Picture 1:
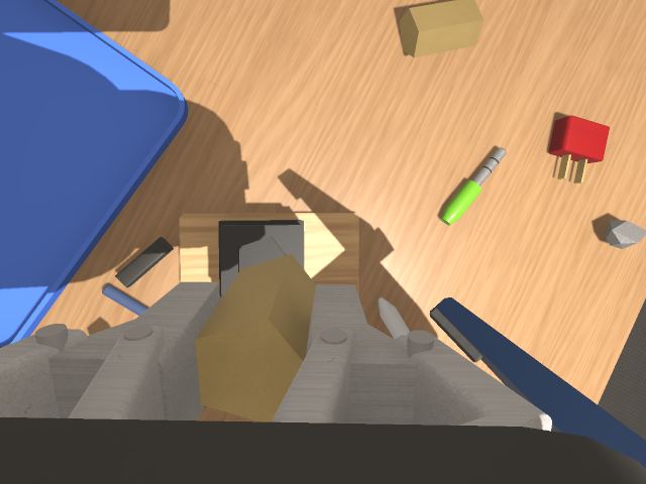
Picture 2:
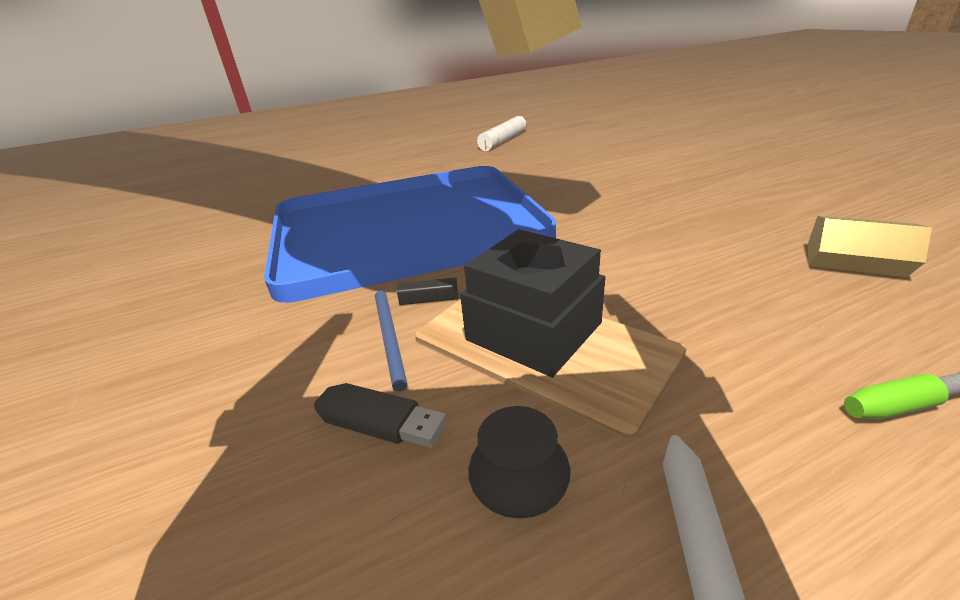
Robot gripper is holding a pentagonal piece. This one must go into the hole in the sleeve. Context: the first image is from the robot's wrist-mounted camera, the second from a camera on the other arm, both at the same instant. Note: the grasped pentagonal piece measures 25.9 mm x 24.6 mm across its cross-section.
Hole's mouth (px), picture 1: [262, 264]
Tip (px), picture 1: [278, 293]
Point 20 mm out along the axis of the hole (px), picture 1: [263, 269]
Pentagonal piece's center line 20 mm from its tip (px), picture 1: [267, 325]
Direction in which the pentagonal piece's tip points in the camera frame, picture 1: [0.00, -0.27, 0.96]
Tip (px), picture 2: [540, 38]
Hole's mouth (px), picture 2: [532, 257]
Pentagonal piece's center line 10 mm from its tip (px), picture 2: [530, 1]
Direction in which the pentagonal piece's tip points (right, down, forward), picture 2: [0.36, 0.74, 0.57]
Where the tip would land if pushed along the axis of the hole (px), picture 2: [542, 260]
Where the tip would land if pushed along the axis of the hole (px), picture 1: [271, 264]
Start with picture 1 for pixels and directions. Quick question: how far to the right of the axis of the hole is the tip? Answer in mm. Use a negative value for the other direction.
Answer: 4.2
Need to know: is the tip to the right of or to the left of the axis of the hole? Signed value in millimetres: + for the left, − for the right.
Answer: -4.2
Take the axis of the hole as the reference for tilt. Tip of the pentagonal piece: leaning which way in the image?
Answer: Right
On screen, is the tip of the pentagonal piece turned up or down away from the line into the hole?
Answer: up
